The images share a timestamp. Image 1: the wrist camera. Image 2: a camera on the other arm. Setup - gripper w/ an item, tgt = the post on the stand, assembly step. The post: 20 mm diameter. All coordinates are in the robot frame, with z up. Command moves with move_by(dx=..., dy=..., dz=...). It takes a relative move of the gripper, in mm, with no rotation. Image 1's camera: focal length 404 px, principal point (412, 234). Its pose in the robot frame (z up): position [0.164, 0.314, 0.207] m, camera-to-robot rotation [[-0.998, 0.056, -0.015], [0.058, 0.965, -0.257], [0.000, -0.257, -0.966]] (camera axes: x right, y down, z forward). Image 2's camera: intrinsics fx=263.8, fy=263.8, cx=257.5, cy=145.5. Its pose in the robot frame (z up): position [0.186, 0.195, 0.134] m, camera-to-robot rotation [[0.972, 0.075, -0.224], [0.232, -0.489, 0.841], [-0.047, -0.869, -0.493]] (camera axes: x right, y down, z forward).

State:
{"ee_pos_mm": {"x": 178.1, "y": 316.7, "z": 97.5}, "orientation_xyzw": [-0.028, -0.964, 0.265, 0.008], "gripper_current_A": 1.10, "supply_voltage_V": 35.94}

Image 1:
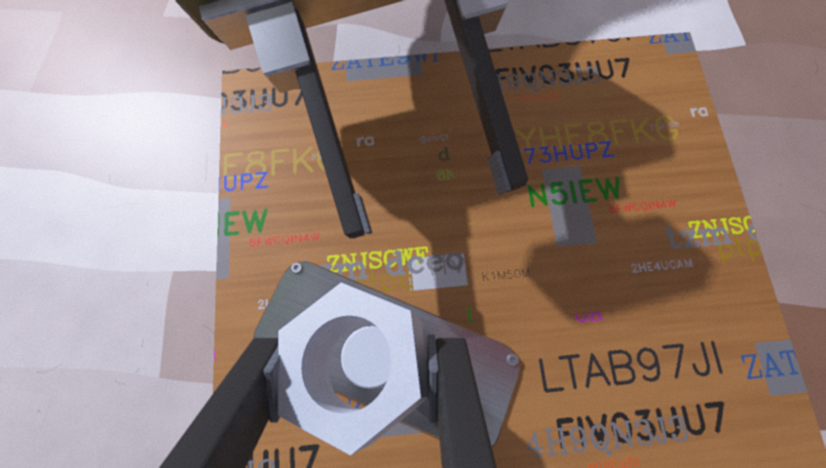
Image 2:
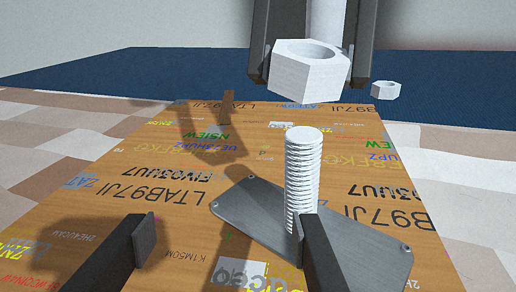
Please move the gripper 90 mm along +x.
move_by(dx=90.0, dy=0.0, dz=0.0)

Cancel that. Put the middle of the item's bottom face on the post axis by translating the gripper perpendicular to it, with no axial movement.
move_by(dx=1.2, dy=-1.5, dz=0.0)
